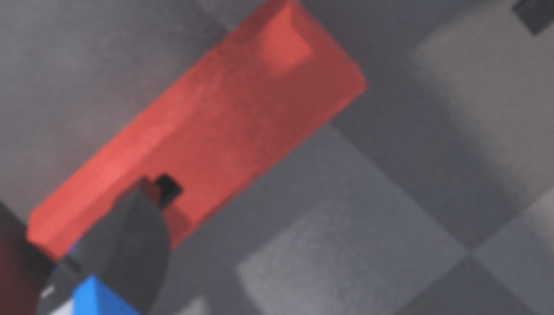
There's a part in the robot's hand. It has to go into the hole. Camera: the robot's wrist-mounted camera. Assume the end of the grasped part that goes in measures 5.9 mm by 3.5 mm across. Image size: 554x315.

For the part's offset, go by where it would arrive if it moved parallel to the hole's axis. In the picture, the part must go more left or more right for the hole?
More right
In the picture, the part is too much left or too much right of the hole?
Too much left
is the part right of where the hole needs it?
no
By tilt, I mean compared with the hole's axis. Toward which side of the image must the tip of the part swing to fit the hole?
Left
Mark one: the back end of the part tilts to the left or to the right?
left
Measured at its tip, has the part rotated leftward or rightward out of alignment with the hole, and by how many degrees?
Rightward, 10.8°
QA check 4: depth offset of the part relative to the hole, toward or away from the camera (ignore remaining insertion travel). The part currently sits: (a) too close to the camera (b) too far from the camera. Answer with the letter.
a
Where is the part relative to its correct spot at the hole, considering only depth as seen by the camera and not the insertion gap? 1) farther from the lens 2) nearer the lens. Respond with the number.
2
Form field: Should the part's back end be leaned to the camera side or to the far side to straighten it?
The back end should be leaned 2.2° to the far side.
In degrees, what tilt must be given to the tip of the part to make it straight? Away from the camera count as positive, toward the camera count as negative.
-2.2°
